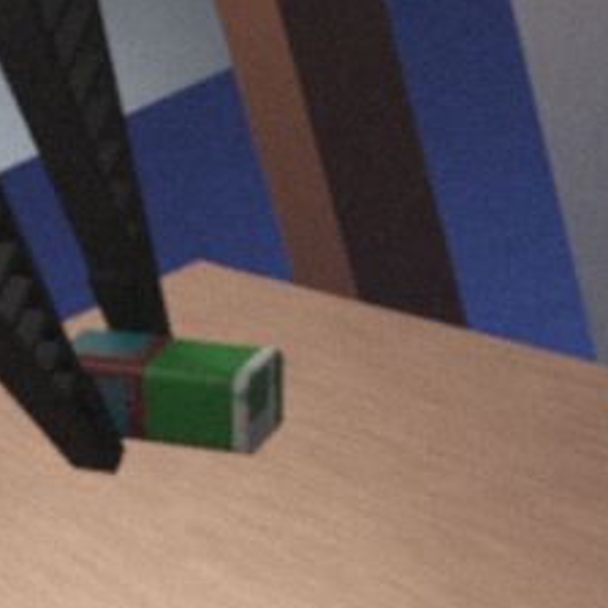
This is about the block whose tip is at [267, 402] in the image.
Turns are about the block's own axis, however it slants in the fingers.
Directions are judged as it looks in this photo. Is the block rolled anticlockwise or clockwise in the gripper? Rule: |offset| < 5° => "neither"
Clockwise

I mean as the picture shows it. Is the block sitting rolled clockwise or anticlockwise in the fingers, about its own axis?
Clockwise
